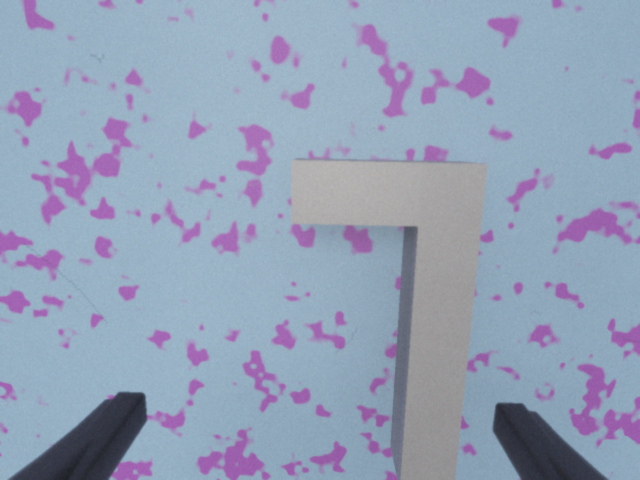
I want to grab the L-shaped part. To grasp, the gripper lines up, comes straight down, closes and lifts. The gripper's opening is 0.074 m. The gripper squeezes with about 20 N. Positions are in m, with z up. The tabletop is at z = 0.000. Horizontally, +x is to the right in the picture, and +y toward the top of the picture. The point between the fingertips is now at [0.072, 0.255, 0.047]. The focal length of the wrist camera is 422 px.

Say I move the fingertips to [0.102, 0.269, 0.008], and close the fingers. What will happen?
It's held firmly, and lifts cleanly.
